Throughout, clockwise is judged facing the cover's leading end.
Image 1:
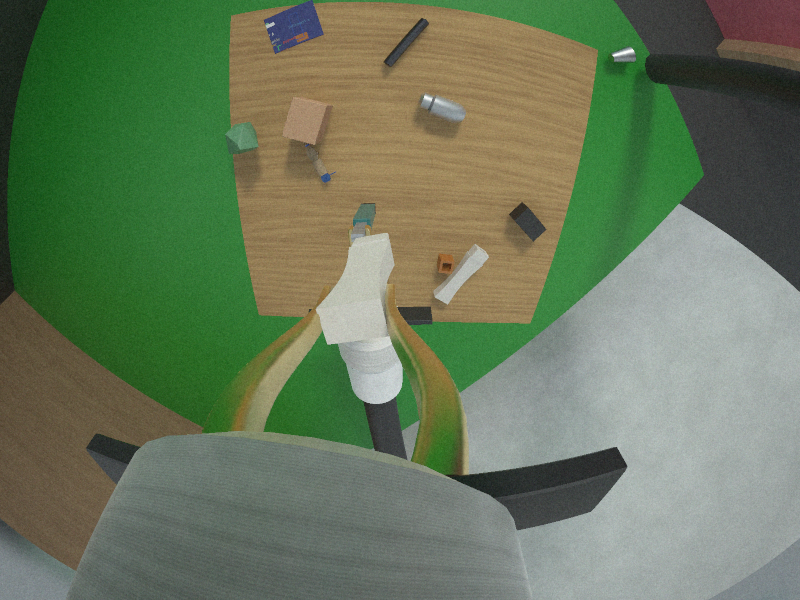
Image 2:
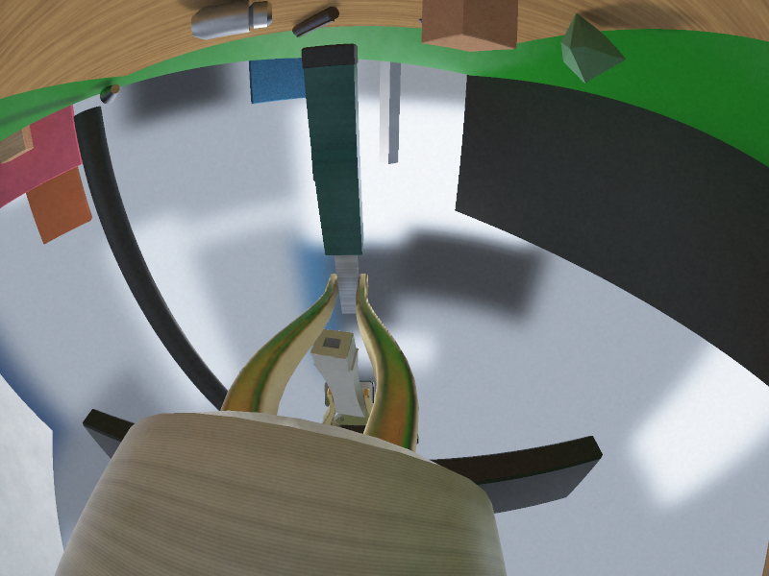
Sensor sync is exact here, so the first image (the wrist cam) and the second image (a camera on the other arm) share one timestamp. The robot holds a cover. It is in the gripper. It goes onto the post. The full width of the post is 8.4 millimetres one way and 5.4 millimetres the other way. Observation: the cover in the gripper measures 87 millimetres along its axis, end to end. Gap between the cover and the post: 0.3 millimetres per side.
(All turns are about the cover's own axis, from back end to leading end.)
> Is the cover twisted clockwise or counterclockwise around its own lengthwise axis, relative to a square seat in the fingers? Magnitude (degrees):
clockwise, 9°
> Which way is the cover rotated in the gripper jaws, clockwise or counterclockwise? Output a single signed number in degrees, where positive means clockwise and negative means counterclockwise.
9
